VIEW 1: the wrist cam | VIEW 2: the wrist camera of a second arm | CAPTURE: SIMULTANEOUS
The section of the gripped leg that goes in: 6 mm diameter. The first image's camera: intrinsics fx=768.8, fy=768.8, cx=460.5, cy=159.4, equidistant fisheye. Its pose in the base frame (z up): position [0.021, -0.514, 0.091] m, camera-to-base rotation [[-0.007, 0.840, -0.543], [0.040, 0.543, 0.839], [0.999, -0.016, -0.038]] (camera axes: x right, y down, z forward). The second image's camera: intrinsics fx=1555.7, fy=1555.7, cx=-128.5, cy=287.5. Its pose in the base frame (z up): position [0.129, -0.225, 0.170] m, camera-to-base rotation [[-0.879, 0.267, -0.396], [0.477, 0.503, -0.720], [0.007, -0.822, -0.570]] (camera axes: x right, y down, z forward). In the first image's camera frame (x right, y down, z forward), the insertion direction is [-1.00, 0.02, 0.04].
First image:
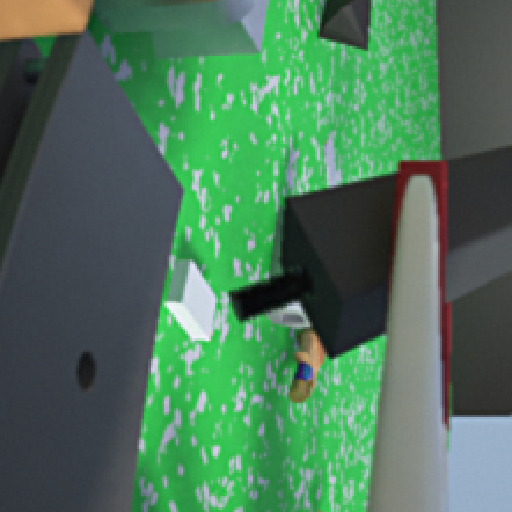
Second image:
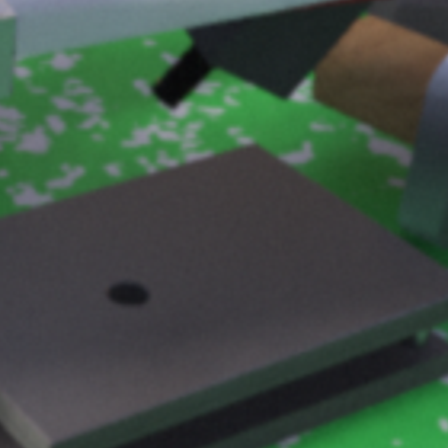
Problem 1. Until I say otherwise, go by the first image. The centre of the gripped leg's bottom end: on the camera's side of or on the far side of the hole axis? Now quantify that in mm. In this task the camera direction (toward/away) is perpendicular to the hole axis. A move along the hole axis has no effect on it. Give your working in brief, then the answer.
The first image: leading end at [234, 307], hole at [87, 371]
The second image: leading end at [162, 98], hole at [128, 293]
Let g be the gap along the axis, d the offset away from the first image's camera, and s the offset downward in the first image
s ≈ -12.4 mm
In the first image it looks 23.3 mm out along the axis: 0.87 g + 0.5 d + 0.02 s = 23.3
In the second image it looks 1.7 mm across the axis (right is positive): 0.86 d - 0.52 s = 1.7
Solving: g = 30.2 mm, d = -5.5 mm
Answer: camera's side, 5.5 mm

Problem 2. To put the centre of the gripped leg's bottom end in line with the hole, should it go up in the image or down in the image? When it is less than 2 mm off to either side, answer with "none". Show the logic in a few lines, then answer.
Leading end at [234, 307], hole at [87, 371]
Gap along the axis ≈ 30.3 mm
Pushed straight in, it lands at [74, 300]
Its miss has a component of 70.1 px up in the image
Scale that way ≈ 5.64 px/mm
Offset = 70.1 / 5.64 = 12.4 mm
Answer: down

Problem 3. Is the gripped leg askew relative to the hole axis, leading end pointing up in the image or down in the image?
down

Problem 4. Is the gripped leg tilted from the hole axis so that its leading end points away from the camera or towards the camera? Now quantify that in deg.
towards, 29°

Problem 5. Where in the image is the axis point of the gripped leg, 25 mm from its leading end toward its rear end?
[369, 259]

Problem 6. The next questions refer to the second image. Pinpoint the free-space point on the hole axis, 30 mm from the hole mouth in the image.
[147, 138]

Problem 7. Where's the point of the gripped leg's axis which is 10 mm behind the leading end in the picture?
[204, 54]

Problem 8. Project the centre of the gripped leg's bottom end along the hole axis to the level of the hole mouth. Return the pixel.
[143, 251]
